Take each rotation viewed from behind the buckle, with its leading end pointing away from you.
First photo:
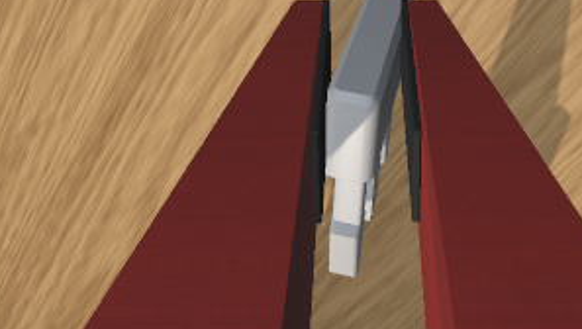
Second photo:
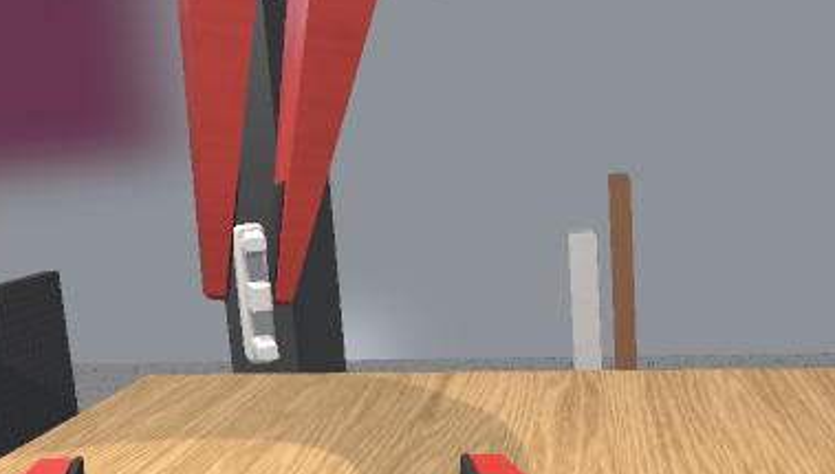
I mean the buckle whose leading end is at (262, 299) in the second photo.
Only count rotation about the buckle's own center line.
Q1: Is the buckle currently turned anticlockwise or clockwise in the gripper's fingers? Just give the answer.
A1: Clockwise
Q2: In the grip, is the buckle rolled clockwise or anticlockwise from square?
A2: Clockwise
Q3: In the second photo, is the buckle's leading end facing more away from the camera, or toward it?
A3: Toward
